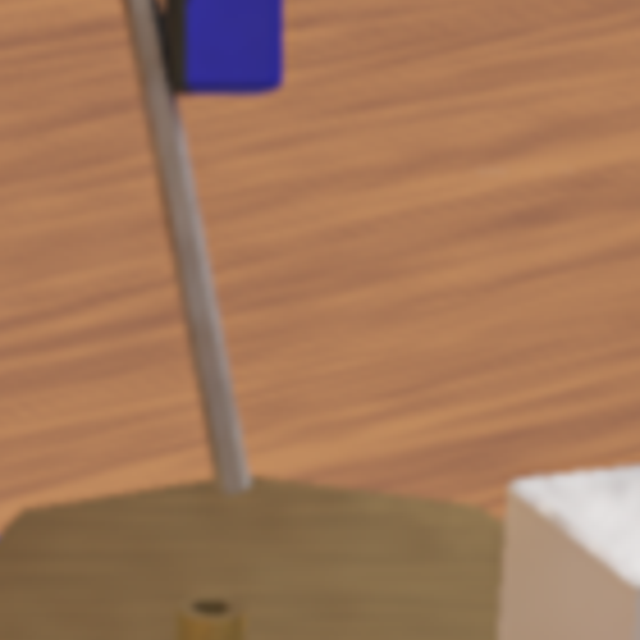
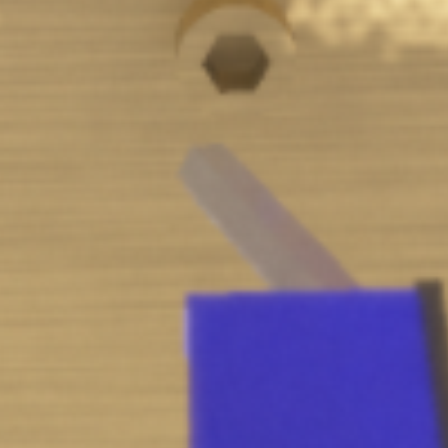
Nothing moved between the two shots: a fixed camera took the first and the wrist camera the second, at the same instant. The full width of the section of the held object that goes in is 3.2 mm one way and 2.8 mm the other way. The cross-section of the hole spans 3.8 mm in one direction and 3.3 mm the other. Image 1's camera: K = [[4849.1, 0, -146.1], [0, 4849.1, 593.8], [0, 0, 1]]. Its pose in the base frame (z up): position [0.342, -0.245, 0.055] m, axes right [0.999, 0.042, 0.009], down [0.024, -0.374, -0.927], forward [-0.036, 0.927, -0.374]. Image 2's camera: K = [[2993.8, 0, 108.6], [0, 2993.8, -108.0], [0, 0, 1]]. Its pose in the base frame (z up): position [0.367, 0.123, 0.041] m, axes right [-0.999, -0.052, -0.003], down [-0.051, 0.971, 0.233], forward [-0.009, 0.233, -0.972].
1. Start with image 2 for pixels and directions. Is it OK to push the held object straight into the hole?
No. Tilt the held object's rear end 13 degrees to the left, pivoting on its tip. Shift the held object 2.1 mm to the right and 2.1 mm toward the viewer. Then push it straight in.
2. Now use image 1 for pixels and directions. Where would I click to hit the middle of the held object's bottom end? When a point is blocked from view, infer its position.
(234, 488)
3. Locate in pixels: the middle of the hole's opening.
(211, 607)
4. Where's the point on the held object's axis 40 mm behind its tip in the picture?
(155, 82)
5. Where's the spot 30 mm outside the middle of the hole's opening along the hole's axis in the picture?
(223, 297)
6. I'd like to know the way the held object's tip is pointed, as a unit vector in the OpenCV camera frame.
[0.20, 0.88, 0.42]
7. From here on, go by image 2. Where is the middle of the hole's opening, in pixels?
(236, 63)
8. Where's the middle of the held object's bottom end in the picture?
(207, 170)
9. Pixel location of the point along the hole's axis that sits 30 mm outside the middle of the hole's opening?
(262, 261)
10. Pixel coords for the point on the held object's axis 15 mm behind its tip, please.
(287, 257)
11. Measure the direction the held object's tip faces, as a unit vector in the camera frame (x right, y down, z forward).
[-0.21, -0.17, 0.96]
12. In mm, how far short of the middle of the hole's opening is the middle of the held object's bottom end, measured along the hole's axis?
10.8 mm
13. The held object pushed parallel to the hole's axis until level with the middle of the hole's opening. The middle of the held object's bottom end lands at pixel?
(201, 105)
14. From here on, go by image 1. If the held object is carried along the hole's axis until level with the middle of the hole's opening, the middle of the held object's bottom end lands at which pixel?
(229, 597)
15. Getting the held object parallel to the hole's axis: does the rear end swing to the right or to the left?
right
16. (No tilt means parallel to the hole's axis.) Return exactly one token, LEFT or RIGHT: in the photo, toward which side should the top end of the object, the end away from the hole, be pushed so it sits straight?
RIGHT
